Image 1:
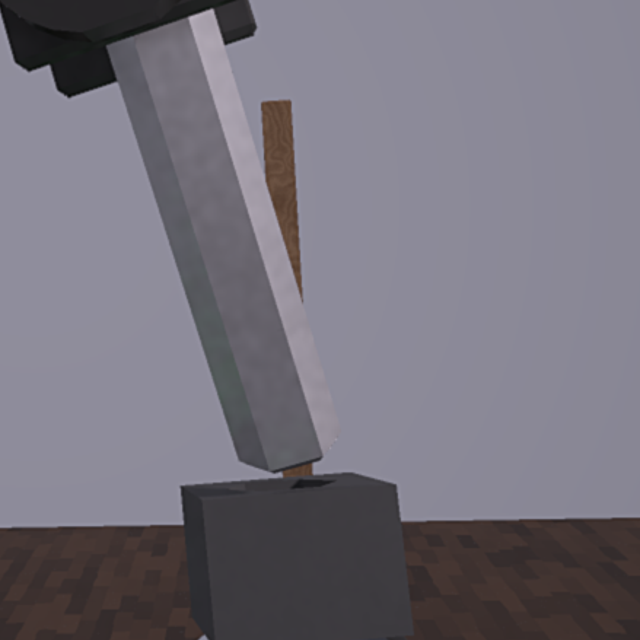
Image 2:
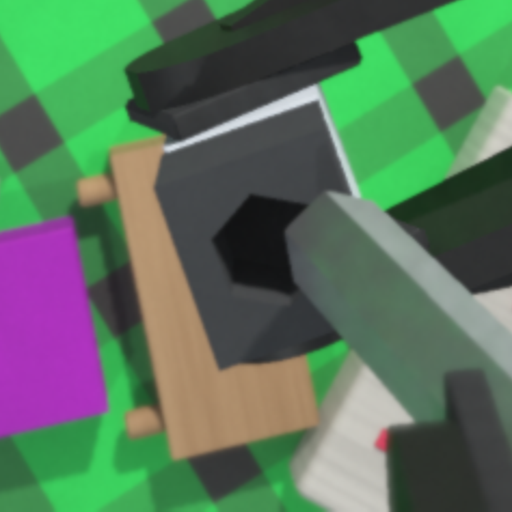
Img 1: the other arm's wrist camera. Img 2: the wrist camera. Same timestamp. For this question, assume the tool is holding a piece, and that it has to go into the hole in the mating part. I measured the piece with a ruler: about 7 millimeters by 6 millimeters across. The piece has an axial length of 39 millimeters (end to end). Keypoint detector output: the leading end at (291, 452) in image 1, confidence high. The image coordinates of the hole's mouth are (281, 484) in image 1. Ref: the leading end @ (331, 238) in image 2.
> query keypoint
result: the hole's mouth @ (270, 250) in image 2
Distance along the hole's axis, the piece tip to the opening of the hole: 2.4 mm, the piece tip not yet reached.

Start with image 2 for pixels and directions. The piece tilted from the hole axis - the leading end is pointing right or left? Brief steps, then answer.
Leading end at (331, 238)
10 mm back along its center line: (396, 306)
If it were straight, that would be at (337, 286)
The difference has a component of 57.9 px right
At about 17.32 px/mm, that's 57.9 / 17.32 = 3.3 mm
Its rear end leans asin(3.3 / 10) = 19° that way, so its leading end points left
So: left
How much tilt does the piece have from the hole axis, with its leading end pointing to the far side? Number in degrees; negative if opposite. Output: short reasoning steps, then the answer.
Leading end at (331, 238)
10 mm back along its center line: (396, 306)
If it were straight, that would be at (337, 286)
The difference has a component of 27.4 px to the far side
At about 17.19 px/mm, that's 27.4 / 17.19 = 1.6 mm
Its rear end leans asin(1.6 / 10) = 9° that way, so its leading end points to the near side
So: -9
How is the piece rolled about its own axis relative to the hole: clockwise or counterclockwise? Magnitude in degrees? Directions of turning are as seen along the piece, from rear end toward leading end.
7 deg clockwise
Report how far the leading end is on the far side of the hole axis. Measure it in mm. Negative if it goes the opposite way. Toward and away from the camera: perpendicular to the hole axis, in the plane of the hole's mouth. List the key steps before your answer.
Image 2: leading end at (331, 238), hole at (270, 250)
Image 1: leading end at (291, 452), hole at (281, 484)
Let g be the gap along the axis, d the offset away from image 2's camera, and s the offset to the right in image 2
s ≈ 3.9 mm
In image 2 it looks -0.7 mm out along the axis: 0.28 g + 0.96 d - 0.05 s = -0.7
In image 1 it looks 2.1 mm out along the axis: 1.0 g + 0.01 d - 0.09 s = 2.1
Solving: g = 2.5 mm, d = -1.2 mm
So: -1.2
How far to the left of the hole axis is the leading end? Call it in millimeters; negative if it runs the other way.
-3.9
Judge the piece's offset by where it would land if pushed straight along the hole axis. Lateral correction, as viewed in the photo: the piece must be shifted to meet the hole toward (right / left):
Left
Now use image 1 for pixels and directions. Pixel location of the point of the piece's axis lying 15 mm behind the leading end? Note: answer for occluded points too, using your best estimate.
(225, 239)
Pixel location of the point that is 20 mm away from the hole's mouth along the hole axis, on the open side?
(252, 198)
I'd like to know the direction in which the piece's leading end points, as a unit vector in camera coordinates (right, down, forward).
[0.31, 0.94, 0.15]
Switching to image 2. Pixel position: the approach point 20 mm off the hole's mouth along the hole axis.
(271, 356)
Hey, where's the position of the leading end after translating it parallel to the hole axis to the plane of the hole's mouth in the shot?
(329, 227)
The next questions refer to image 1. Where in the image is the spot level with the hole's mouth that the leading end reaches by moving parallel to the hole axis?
(295, 489)
